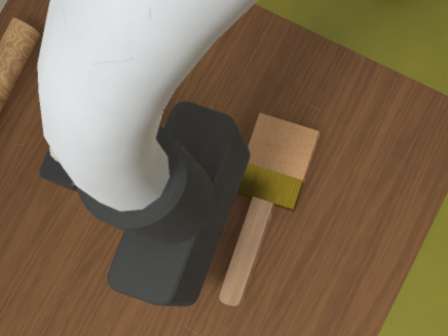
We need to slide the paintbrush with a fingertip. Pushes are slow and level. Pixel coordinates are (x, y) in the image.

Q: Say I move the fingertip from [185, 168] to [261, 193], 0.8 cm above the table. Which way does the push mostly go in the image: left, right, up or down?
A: right

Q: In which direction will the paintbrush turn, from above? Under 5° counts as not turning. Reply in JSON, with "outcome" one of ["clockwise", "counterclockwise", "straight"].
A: {"outcome": "straight"}
